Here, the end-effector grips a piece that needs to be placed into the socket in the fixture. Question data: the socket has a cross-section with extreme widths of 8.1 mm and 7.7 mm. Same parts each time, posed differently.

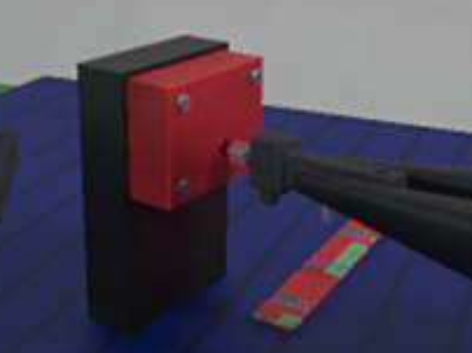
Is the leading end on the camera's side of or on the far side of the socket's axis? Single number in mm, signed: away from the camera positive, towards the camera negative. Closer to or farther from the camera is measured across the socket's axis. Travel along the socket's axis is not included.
0
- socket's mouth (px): (225, 148)

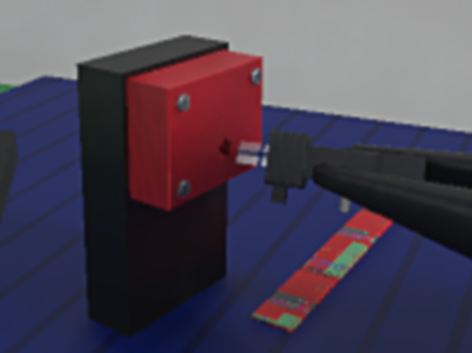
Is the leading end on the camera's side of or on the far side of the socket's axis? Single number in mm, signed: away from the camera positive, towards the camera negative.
3
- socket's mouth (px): (225, 148)

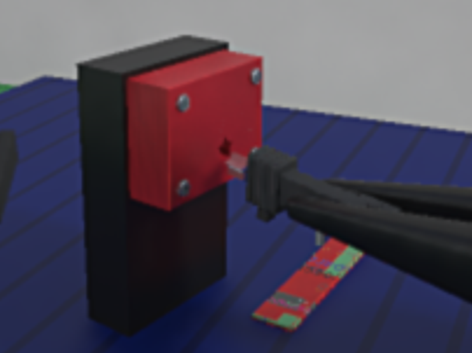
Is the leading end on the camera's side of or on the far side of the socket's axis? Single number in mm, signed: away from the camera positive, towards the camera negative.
-1
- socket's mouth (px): (225, 148)

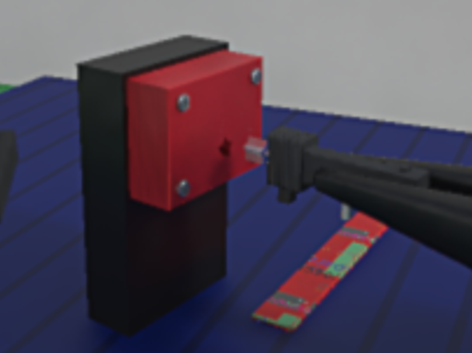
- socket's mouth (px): (225, 148)

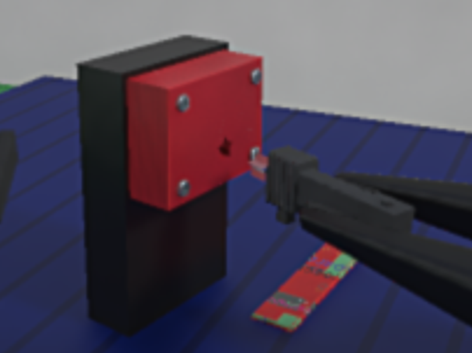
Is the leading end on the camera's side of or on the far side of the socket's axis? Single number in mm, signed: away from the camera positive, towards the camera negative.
4
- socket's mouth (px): (225, 148)

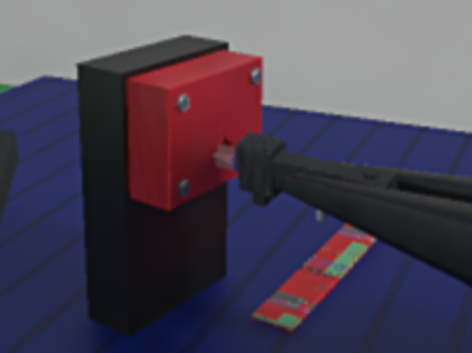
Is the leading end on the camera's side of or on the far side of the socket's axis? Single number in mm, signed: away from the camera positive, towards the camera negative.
-5
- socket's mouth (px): (225, 148)

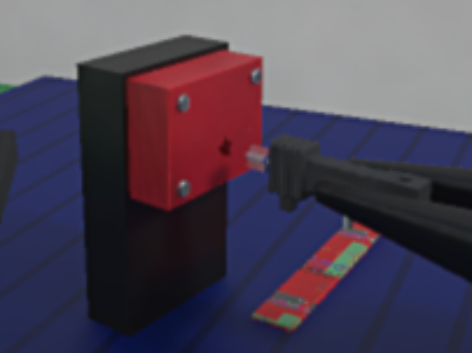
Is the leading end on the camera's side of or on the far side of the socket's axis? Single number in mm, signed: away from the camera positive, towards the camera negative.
0
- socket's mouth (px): (225, 148)
